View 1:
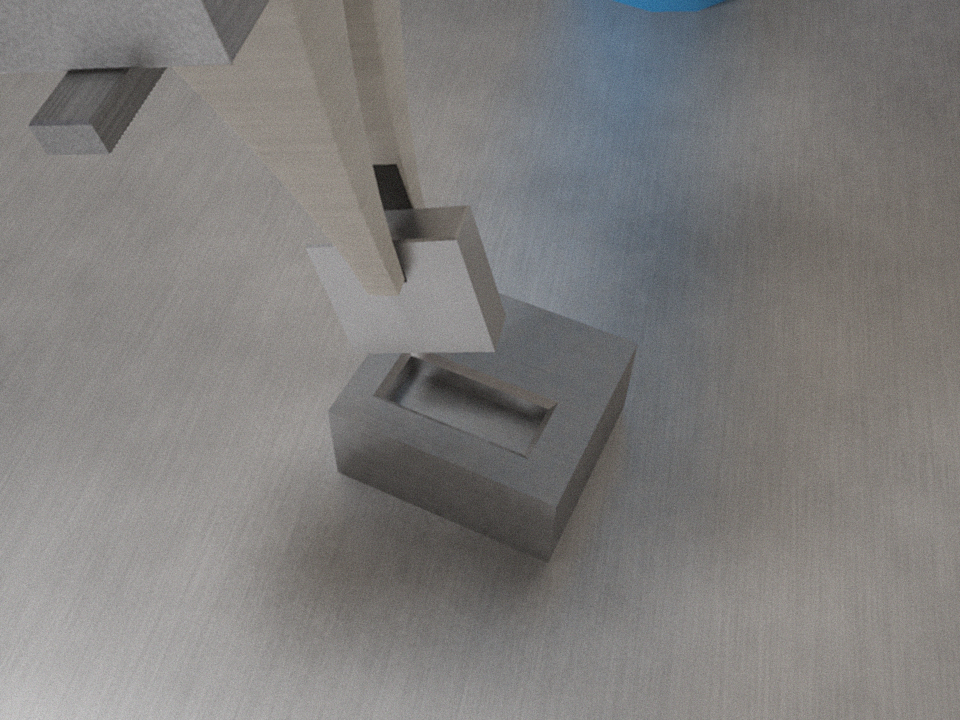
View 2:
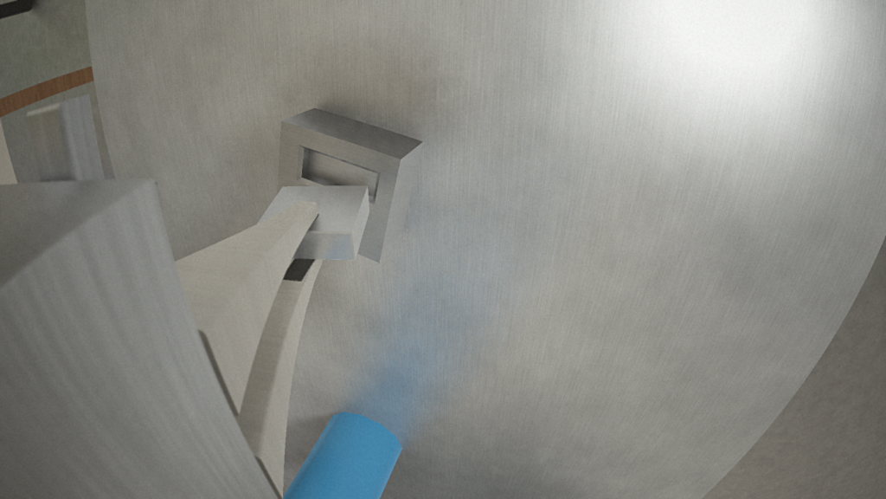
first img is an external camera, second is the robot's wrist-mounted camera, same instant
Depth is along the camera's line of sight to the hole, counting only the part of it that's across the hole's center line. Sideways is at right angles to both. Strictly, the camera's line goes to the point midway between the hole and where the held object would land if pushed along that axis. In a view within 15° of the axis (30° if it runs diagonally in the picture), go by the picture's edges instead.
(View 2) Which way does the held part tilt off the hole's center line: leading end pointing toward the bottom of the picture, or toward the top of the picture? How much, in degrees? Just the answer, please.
up, 13 deg
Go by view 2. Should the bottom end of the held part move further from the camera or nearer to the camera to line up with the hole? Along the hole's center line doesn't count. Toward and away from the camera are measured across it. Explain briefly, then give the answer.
View 2: leading end at (326, 198), hole at (335, 176)
View 1: leading end at (430, 337), hole at (465, 399)
Let g be the gap along the axis, d the offset away from view 2's camera, and s the offset downward in view 2
s ≈ 5.5 mm
In view 2 it looks 8.5 mm out along the axis: 0.61 g + 0.79 d - 0.02 s = 8.5
In view 1 it looks -9.1 mm across the axis (right is positive): 0.92 d - 0.4 s = -9.1
Solving: g = 23.8 mm, d = -7.5 mm
Final answer: further
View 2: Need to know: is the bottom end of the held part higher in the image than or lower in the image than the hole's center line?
lower
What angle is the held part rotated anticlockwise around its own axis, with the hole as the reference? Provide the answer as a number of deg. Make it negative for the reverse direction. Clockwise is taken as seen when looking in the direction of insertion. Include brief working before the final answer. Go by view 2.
Across its leading end, its midline runs from (286, 198) to (367, 198)
Matched to the hole, that would run from (286, 190) to (367, 206)
So it's rolled about 12° anticlockwise
Final answer: 12
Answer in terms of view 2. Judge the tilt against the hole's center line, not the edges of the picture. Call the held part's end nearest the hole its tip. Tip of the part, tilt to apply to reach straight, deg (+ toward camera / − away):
11°
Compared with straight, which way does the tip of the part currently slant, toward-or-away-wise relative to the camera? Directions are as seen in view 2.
Away from the camera
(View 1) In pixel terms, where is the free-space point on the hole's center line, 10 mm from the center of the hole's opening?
(465, 376)
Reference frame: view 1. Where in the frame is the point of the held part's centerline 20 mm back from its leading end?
(407, 277)
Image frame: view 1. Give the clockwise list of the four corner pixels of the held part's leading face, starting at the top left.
(372, 323), (504, 320), (494, 351), (358, 353)
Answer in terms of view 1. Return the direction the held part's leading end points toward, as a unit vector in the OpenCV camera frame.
[0.25, 0.70, 0.66]
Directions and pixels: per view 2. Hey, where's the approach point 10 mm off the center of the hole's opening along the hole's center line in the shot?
(324, 184)
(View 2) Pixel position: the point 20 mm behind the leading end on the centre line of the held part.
(313, 222)
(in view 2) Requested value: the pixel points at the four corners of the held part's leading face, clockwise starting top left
(284, 187), (366, 186), (368, 209), (288, 209)
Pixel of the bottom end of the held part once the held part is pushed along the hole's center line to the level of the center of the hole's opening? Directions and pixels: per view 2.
(351, 178)
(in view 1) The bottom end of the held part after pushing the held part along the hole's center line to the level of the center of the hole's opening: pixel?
(432, 392)
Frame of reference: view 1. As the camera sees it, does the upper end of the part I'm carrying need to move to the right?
Yes
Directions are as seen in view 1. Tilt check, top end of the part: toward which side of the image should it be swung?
Right
